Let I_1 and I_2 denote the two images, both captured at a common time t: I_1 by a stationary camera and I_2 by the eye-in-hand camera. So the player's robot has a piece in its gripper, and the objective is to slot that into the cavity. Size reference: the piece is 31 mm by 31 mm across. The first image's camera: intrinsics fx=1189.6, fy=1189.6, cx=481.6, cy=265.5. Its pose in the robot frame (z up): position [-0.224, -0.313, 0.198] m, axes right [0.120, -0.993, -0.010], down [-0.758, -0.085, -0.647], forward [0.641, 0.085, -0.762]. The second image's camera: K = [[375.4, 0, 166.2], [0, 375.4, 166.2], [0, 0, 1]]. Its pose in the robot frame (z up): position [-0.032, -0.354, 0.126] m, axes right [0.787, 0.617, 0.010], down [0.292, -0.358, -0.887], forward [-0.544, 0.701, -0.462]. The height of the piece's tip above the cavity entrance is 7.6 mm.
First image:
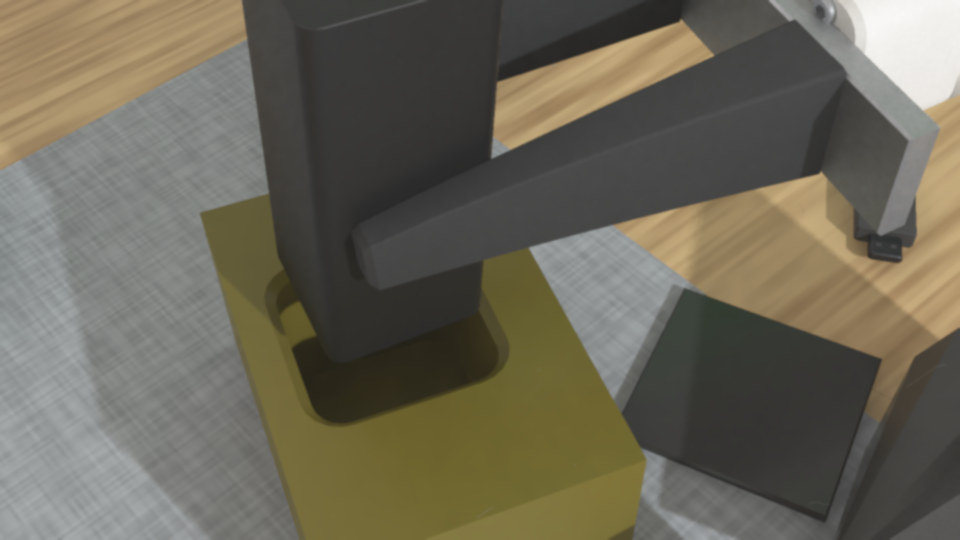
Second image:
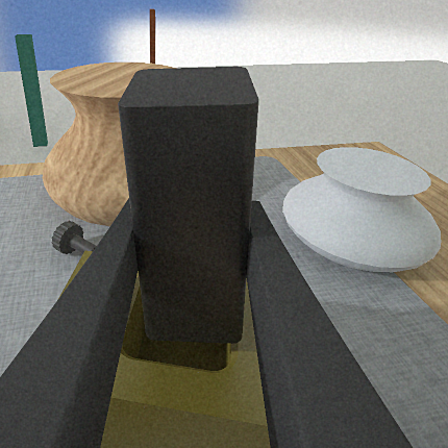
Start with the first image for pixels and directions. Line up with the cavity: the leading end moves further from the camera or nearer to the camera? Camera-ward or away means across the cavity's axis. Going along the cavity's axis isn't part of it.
Nearer

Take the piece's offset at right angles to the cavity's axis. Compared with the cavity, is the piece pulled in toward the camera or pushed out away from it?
Pushed out

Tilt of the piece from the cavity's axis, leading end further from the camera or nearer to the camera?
Further

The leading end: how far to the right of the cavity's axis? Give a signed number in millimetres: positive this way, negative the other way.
-0.3

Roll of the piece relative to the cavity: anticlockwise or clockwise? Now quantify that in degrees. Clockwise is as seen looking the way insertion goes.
Anticlockwise, 5°

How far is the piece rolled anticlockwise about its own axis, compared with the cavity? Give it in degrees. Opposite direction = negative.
5

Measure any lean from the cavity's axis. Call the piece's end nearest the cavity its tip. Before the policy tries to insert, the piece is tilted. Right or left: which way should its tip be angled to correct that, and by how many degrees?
Right, 3 degrees

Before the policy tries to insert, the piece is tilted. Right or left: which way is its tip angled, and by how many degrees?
Left, 3 degrees
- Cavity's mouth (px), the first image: [384, 321]
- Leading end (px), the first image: [377, 277]
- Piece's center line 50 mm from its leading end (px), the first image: [370, 84]
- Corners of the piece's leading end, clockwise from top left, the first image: [272, 246], [418, 197], [486, 310], [332, 368]
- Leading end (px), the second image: [194, 302]
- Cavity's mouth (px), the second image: [180, 314]
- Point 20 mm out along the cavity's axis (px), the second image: [182, 272]
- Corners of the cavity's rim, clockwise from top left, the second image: [142, 272], [233, 284], [231, 370], [117, 351]
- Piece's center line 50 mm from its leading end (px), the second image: [191, 180]
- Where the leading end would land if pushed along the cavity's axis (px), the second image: [193, 317]
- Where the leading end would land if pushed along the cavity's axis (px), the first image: [380, 302]
